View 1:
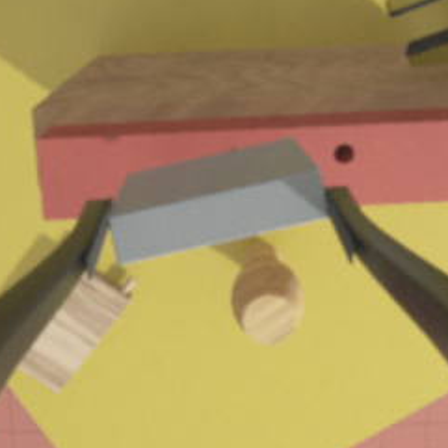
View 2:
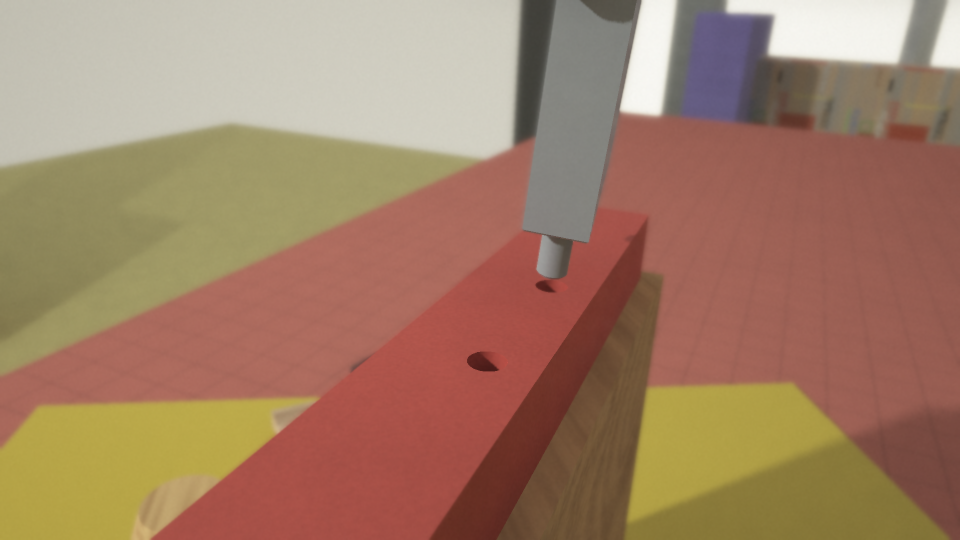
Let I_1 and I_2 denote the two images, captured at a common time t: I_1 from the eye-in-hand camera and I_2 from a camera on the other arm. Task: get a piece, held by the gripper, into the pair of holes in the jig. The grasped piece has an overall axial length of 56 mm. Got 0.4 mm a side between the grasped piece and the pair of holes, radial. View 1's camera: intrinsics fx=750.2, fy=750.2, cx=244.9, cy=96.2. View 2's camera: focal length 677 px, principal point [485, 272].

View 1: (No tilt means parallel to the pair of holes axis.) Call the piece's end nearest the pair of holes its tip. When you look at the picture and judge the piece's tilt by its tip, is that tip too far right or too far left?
The tip is too far left.

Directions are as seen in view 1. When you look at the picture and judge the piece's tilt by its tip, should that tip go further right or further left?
The tip should go further right.

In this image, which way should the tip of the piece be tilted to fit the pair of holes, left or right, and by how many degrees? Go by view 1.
Right, 3 degrees

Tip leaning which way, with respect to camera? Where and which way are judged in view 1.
Away from the camera.

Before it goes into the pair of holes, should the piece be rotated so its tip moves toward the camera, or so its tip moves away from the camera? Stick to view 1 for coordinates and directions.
It should be rotated so its tip moves toward the camera.

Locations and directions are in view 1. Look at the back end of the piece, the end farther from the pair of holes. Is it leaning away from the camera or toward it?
Toward it

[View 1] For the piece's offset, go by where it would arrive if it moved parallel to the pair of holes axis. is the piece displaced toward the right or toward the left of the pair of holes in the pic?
toward the left

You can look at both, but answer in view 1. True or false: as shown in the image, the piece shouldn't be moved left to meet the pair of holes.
True

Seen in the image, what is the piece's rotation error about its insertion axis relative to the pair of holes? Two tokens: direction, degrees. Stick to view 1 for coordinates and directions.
anticlockwise 9

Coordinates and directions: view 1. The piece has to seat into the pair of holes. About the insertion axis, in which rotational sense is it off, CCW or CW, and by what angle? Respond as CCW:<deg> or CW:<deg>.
CCW:9

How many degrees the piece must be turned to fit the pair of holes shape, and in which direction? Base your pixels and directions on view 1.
9° clockwise

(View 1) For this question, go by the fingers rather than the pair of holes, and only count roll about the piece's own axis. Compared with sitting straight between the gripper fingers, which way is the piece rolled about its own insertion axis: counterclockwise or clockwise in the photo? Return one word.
counterclockwise

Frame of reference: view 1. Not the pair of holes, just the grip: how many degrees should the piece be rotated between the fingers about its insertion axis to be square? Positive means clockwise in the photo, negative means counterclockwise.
9°
